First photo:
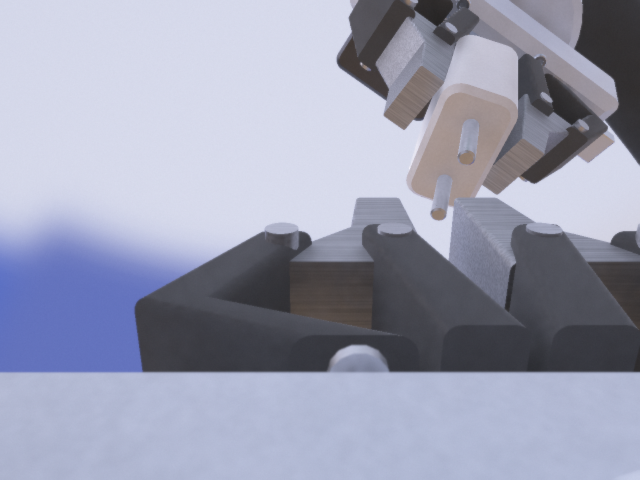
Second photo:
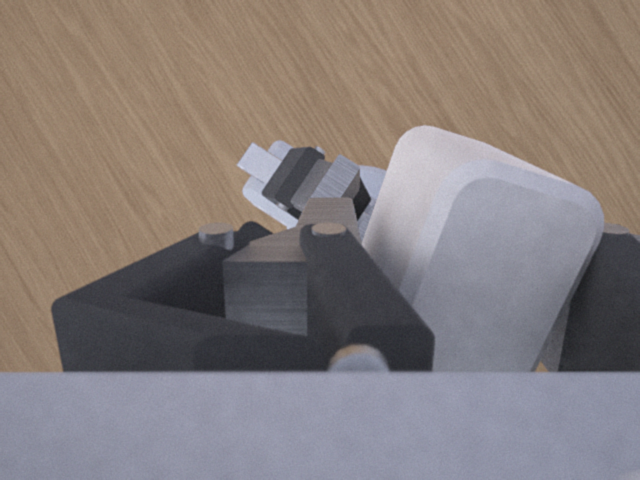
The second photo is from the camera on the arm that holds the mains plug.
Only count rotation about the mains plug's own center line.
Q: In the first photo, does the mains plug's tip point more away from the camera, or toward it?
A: toward
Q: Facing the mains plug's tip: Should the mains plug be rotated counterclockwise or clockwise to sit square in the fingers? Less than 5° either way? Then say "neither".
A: clockwise
